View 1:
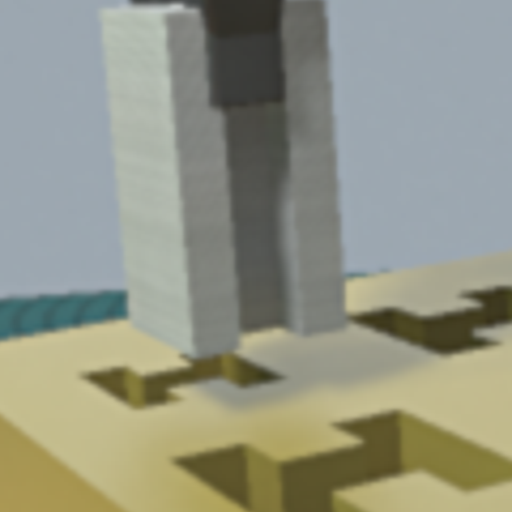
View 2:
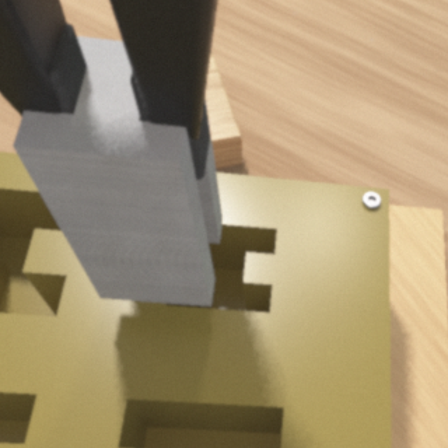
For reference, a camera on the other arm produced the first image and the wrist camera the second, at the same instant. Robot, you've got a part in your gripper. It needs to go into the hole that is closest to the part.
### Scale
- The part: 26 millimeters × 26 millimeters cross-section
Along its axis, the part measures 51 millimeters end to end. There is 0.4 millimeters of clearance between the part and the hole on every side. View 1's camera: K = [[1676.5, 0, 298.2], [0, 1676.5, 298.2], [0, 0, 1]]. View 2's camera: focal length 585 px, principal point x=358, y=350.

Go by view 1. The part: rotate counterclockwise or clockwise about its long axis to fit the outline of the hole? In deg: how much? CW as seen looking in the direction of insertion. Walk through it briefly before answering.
Across its tip, its midline runs from x=160, y=342 to x=309, y=314
Matched to the hole, that would run from x=160, y=342 to x=309, y=314
So it's rolled about 0°
Answer: 0 degrees
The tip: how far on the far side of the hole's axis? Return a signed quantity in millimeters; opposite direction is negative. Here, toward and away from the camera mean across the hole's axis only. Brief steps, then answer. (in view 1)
View 1: tip at x=236, y=327, hole at x=180, y=376
View 2: tip at x=164, y=256, hole at x=223, y=265
Let g be the gap along the axis, d the offset away from view 1's camera, and s the offset to the right in view 1
s ≈ 9.6 mm
In view 1 it looks 6.9 mm out along the axis: 0.97 g + 0.26 d = 6.9
In view 2 it looks -14.1 mm across the axis (right is positive): 0.81 d - 0.59 s = -14.1
Solving: g = 9.9 mm, d = -10.4 mm
Answer: -10.4
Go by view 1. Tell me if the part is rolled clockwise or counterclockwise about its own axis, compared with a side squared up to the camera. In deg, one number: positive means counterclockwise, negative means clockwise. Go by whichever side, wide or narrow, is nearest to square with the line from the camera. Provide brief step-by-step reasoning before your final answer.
Across its tip, its midline runs from x=160, y=342 to x=309, y=314
Square to the camera, that would run from x=154, y=334 to x=318, y=321
So it's rolled about 24° counterclockwise
Answer: 24
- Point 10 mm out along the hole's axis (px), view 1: x=175, y=318
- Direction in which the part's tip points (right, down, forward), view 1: [0.07, 0.97, 0.22]
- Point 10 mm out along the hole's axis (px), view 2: x=220, y=244
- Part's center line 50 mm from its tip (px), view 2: x=113, y=98
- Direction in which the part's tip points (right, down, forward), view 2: [-0.13, 0.40, 0.91]
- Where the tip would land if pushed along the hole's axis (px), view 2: x=170, y=277
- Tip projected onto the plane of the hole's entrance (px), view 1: x=241, y=388
